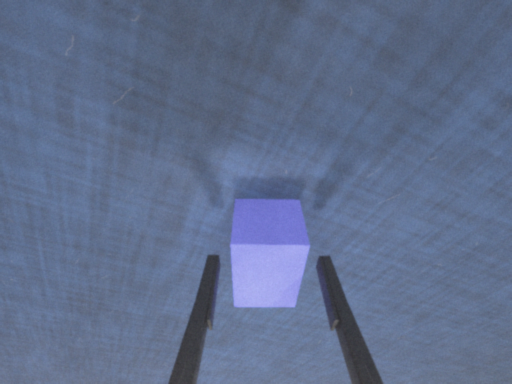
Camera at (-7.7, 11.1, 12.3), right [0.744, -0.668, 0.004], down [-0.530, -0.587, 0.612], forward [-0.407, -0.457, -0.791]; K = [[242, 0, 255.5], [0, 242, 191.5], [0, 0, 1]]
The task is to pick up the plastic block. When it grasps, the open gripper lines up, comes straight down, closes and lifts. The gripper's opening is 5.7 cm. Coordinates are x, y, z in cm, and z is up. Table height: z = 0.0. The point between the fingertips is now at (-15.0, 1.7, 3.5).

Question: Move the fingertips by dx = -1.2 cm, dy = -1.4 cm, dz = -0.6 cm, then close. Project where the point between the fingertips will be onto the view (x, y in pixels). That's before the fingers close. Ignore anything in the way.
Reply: (267, 270)

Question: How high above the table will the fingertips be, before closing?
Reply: 2.9 cm

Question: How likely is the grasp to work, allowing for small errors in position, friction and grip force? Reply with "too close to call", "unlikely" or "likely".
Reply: likely
